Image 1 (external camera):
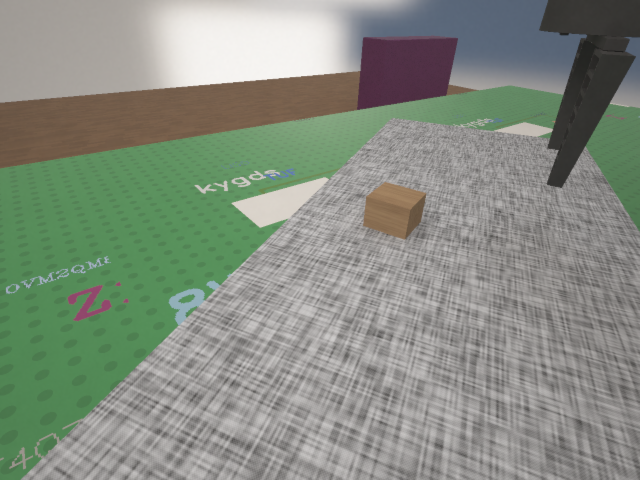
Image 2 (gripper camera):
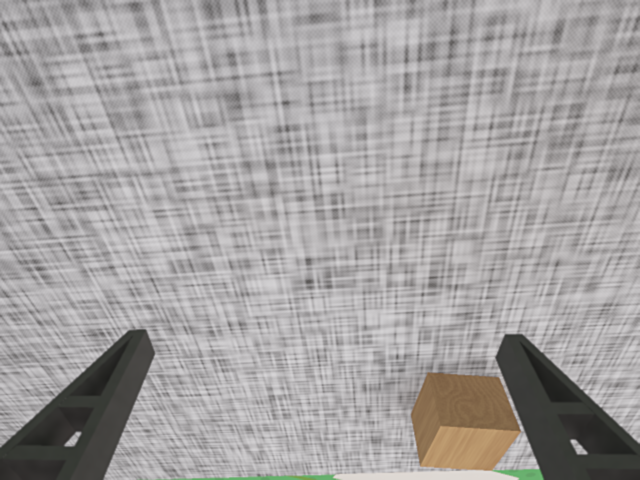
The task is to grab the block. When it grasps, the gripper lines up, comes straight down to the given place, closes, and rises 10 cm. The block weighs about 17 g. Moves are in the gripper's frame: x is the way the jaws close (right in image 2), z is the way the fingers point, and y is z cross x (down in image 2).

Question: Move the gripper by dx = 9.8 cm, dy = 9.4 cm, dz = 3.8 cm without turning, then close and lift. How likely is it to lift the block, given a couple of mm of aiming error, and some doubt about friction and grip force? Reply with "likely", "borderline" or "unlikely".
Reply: unlikely
